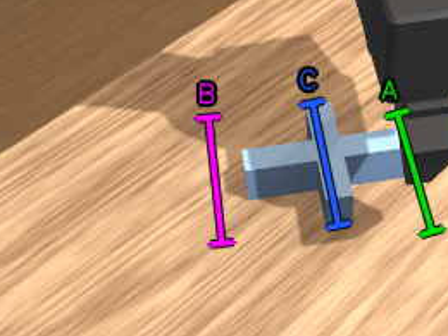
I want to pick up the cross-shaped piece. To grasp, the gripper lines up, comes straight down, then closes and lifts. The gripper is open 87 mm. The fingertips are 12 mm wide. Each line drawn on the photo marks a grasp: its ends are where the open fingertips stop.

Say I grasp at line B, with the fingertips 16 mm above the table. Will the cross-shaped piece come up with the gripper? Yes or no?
No
